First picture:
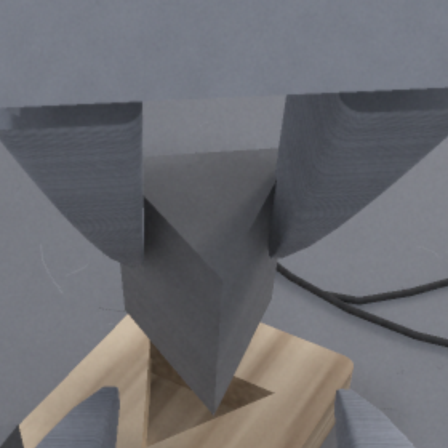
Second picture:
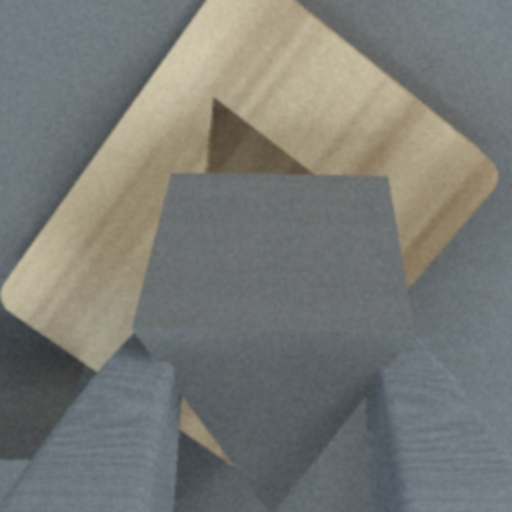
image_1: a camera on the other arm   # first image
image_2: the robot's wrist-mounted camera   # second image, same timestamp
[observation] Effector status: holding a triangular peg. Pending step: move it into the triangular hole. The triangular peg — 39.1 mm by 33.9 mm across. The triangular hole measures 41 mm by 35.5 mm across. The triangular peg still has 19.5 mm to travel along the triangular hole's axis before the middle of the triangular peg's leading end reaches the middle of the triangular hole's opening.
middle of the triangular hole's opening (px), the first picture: (188, 392)
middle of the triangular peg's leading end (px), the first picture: (203, 339)
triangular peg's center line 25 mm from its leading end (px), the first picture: (205, 278)
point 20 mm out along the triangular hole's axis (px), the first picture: (188, 339)
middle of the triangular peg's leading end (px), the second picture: (278, 230)
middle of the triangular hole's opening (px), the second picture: (259, 205)
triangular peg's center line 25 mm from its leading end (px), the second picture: (275, 298)
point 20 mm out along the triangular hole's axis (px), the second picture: (257, 230)
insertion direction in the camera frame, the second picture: [0.03, -0.34, 0.94]
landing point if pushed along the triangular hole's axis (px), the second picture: (278, 206)
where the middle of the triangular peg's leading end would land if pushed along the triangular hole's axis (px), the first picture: (202, 391)

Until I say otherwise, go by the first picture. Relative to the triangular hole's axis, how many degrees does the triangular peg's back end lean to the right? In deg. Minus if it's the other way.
0.6

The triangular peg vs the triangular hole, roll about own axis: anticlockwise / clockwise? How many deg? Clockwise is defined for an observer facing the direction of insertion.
37.1° anticlockwise

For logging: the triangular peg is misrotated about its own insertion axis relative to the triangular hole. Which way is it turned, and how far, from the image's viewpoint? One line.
counterclockwise 37.1 degrees

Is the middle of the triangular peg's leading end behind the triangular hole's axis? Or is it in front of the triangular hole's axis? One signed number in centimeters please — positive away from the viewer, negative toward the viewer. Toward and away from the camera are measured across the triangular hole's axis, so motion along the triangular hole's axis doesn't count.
0.03

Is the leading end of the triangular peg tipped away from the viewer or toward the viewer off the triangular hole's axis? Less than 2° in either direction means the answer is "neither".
away

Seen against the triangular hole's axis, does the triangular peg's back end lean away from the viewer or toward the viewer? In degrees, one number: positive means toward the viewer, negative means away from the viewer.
12.3

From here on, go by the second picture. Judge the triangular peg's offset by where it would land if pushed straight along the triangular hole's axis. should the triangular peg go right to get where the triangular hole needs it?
no

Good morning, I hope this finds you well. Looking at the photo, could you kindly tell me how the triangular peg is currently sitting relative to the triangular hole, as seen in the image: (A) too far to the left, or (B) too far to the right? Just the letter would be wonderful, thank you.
B
